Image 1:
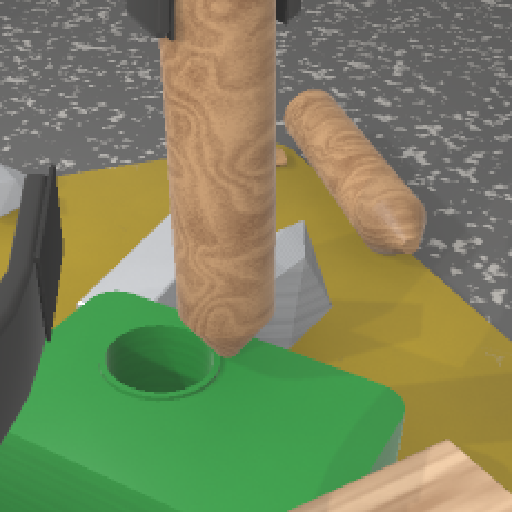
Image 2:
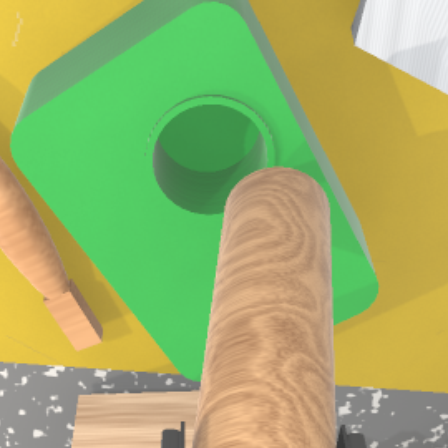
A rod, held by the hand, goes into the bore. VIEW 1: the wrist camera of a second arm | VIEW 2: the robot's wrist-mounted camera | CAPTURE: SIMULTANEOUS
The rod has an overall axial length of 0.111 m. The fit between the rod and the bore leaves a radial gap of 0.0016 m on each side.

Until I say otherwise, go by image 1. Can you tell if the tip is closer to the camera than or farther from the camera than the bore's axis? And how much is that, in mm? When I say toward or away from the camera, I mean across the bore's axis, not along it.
3.7 mm farther
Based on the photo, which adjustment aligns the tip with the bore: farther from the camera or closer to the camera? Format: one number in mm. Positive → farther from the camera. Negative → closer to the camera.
-3.7
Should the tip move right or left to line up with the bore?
left
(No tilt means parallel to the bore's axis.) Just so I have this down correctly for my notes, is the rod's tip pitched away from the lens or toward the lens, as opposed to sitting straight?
Away
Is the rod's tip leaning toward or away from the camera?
It's leaning away from the camera.
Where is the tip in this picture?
(227,349)
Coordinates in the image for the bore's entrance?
(159,357)
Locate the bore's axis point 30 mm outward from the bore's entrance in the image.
(161,256)
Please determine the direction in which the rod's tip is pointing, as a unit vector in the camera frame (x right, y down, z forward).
[0.03, 0.83, 0.56]
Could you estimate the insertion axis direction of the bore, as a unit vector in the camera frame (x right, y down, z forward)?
[-0.04, 0.88, 0.48]
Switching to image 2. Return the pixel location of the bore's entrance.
(209,162)
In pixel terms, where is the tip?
(278,183)
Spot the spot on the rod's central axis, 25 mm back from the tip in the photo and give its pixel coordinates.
(275,240)
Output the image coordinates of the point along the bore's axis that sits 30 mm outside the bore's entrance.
(213,225)
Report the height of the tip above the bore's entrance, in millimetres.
0.5
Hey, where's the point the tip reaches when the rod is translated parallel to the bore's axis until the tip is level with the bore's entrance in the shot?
(278,182)
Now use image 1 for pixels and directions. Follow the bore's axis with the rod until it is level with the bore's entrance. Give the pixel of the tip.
(227,350)
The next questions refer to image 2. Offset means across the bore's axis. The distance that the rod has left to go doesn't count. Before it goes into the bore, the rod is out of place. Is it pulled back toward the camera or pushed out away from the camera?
Pushed out
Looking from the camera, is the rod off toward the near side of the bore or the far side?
Far side
